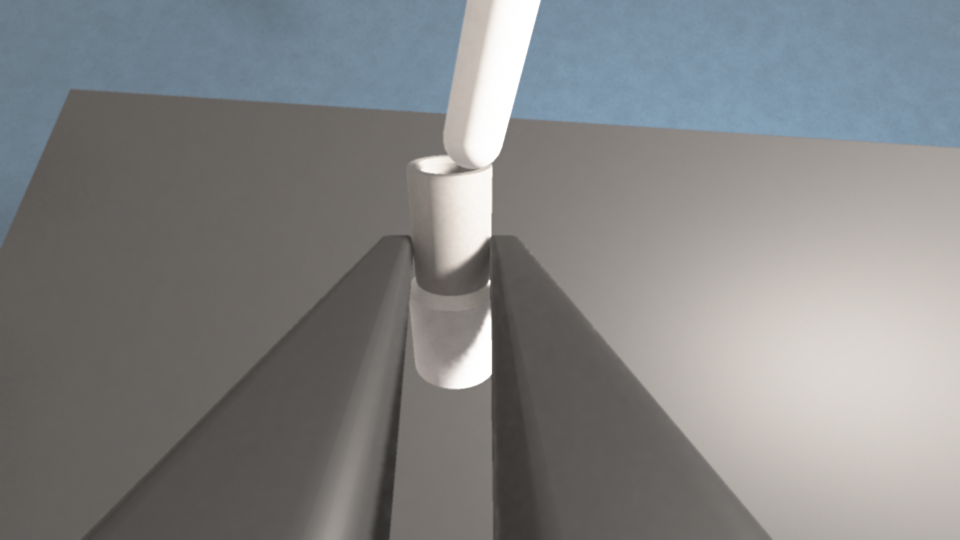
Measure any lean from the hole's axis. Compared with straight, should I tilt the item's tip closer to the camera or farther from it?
Closer to the camera.

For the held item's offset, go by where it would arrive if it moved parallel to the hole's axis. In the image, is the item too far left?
No

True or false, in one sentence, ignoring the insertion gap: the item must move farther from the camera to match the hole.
True, it must move farther from the camera.

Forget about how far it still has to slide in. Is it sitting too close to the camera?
Yes

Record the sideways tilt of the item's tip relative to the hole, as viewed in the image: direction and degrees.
Left, 13°

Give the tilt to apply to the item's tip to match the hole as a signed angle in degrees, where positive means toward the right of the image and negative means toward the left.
+13°

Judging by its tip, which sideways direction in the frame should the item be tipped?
Right
